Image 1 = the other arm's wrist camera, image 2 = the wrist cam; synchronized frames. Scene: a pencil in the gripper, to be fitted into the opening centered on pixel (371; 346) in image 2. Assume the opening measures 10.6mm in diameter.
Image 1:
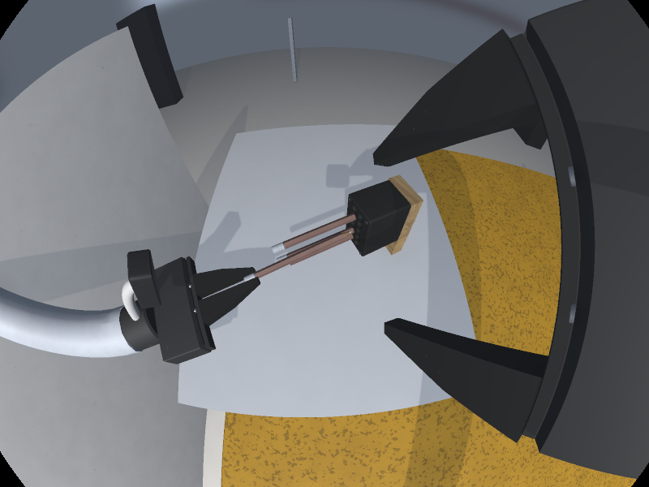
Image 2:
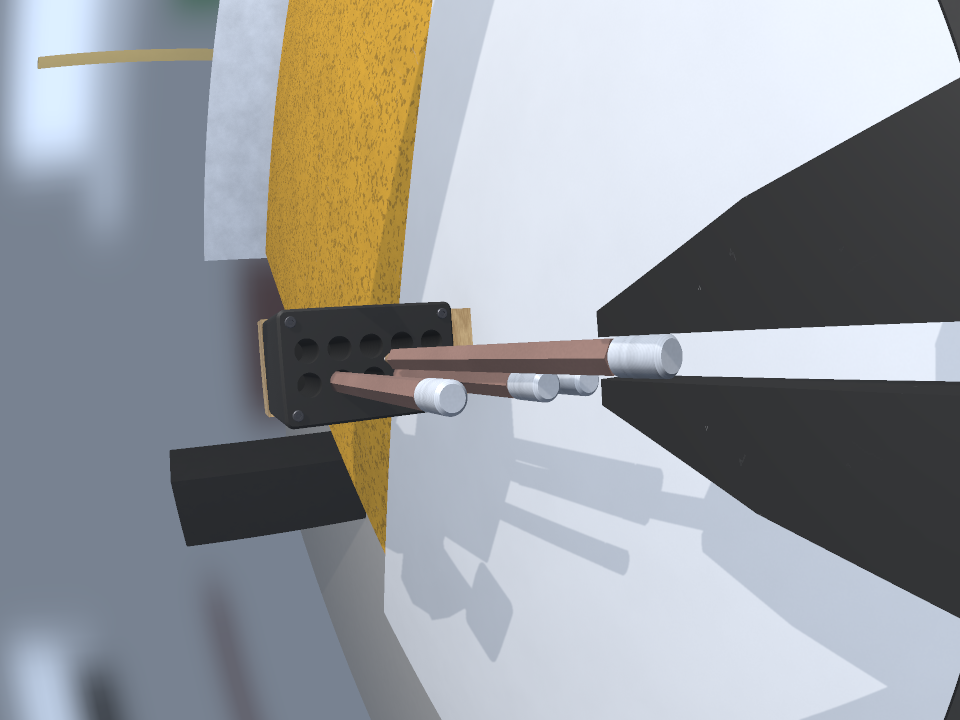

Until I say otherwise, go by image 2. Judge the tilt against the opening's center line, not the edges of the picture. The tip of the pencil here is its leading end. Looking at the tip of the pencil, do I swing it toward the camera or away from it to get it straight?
Away
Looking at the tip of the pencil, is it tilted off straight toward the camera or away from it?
Toward
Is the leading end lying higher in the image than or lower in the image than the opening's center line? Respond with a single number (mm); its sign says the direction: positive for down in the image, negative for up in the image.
5.7
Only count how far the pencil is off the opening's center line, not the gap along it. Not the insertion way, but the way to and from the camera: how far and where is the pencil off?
3.6 mm too far from the camera
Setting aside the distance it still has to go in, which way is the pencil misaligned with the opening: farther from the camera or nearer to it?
Farther
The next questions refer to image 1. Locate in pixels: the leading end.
(351, 231)
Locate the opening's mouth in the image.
(358, 231)
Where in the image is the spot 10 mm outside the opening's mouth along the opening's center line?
(351, 234)
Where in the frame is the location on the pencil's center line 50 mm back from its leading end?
(315, 248)
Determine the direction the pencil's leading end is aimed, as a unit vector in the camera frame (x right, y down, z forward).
[0.90, -0.41, 0.17]
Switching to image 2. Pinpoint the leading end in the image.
(384, 358)
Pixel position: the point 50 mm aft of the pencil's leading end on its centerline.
(440, 358)
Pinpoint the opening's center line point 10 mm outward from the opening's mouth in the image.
(378, 345)
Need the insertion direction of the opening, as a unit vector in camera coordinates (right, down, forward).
[-0.48, 0.00, 0.88]
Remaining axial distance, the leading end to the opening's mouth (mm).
6.6 mm
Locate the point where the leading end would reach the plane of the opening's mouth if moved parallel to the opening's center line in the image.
(379, 359)
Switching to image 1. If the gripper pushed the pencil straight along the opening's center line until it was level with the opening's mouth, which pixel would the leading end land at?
(356, 229)
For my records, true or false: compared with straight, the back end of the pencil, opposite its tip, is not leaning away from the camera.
False
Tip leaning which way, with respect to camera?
Toward the camera.
